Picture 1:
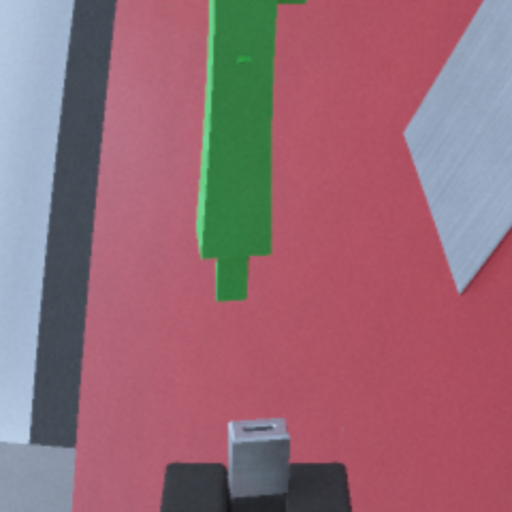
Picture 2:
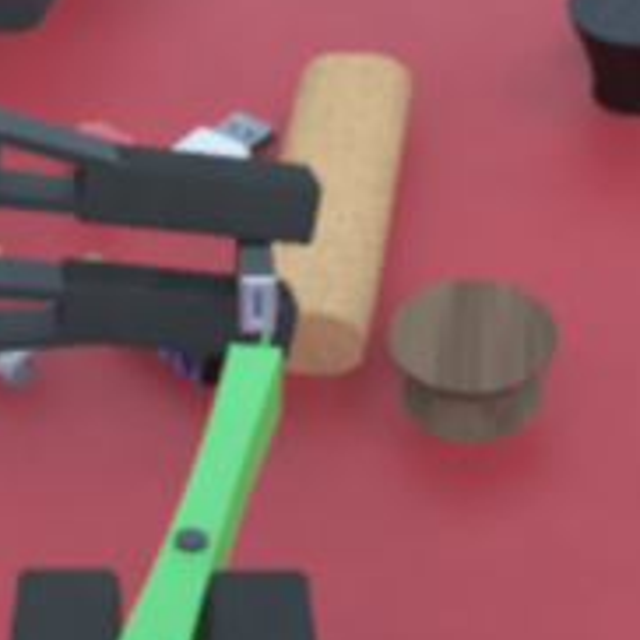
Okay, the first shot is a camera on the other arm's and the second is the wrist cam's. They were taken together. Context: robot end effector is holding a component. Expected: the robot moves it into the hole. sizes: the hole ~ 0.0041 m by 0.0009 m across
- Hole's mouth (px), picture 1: x=259, y=427
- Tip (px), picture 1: x=231, y=299
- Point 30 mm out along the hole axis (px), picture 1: x=264, y=219
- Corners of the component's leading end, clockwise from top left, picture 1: x=215, y=298, x=246, y=296, x=247, y=300, x=215, y=302
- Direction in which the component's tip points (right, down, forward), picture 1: [-0.04, 0.77, 0.64]
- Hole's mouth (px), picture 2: x=258, y=306
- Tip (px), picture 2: x=266, y=346
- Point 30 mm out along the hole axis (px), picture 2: x=270, y=418
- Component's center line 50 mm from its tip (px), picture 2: x=188, y=579
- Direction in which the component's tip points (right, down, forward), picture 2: [0.16, -0.36, 0.92]
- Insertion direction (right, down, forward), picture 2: [-0.02, -0.37, 0.93]
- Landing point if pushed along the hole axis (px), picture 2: x=259, y=278
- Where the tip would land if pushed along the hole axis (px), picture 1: x=229, y=430
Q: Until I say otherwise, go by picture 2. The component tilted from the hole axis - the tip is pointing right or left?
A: Right
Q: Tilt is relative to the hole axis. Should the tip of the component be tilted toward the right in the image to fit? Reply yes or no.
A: no
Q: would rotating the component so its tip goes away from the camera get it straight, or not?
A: no
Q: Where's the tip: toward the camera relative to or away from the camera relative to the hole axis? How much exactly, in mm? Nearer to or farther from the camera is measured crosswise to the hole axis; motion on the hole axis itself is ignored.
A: Toward, 3.8 mm
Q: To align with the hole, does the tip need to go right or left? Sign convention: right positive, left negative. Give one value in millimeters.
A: -0.4
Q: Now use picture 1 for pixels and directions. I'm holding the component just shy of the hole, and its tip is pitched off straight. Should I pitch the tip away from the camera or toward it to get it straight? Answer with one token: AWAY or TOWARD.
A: TOWARD
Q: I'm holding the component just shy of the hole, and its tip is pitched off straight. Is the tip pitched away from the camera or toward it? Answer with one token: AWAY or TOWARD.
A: AWAY
